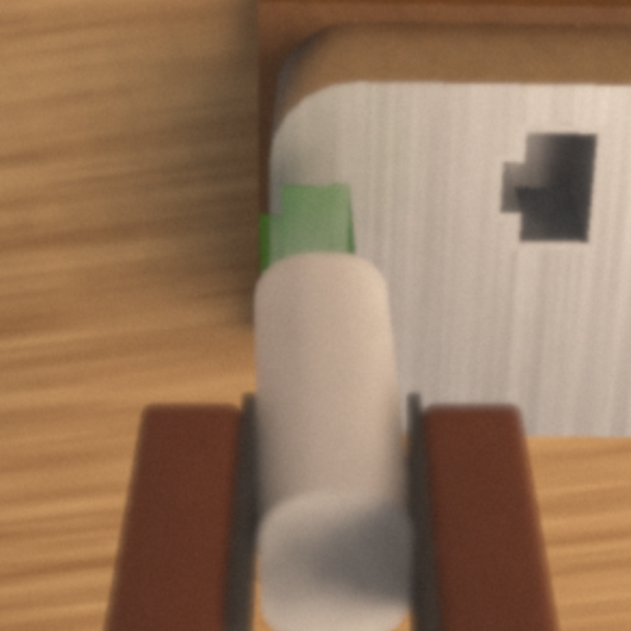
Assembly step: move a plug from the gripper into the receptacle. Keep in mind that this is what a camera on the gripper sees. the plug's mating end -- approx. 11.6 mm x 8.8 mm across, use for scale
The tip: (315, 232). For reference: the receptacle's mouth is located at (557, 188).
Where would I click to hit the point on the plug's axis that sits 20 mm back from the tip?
(322, 357)
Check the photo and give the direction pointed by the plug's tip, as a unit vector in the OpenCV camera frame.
[-0.04, -0.59, 0.81]
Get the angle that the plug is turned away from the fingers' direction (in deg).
7°
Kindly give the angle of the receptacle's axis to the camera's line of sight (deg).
24°
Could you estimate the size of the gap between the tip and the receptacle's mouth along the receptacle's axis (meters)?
0.009 m
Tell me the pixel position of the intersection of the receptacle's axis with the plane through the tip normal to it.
(568, 224)
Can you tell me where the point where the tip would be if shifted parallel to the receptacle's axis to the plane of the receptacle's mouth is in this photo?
(316, 196)
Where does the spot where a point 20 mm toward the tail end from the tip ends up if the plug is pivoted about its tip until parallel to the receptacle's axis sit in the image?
(313, 325)
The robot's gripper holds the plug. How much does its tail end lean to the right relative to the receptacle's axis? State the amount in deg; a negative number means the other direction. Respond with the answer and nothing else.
1
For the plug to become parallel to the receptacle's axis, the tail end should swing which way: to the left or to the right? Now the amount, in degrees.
Left, 1°
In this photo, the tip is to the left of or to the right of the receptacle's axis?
Left
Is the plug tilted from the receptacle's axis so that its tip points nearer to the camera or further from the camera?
Nearer
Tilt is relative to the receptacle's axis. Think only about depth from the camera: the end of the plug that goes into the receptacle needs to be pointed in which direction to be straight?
Away from the camera
